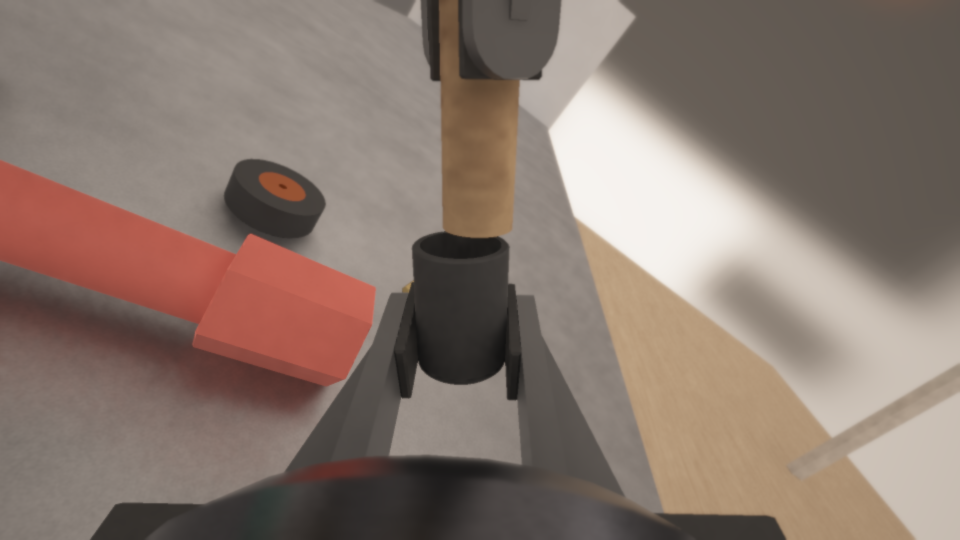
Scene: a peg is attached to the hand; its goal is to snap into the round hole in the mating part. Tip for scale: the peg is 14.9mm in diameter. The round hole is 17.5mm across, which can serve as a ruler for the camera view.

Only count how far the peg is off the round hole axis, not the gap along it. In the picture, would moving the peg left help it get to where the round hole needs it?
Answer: Yes
